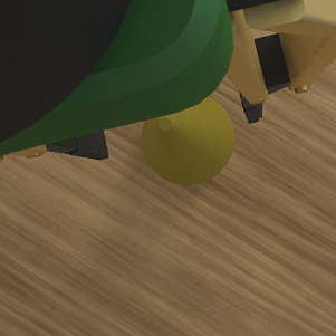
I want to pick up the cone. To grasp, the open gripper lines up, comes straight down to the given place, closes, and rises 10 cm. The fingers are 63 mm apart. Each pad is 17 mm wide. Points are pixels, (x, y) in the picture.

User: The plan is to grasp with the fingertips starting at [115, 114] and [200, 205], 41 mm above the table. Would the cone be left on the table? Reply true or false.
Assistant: true
